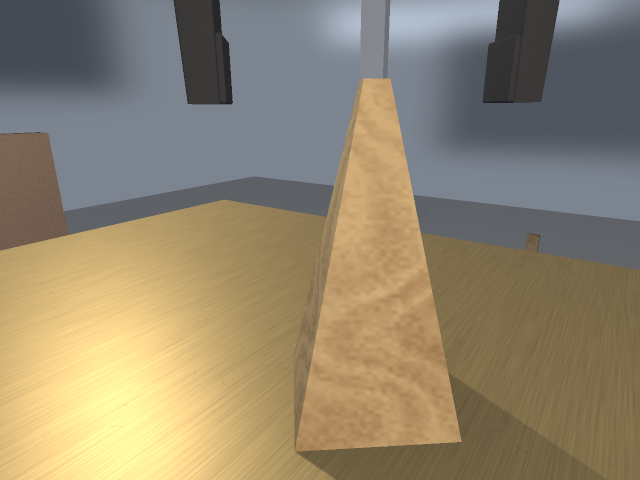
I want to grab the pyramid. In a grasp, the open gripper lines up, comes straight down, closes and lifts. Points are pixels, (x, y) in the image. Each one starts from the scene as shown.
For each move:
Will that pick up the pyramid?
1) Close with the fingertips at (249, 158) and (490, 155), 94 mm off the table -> Yes
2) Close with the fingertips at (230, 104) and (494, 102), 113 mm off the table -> Yes
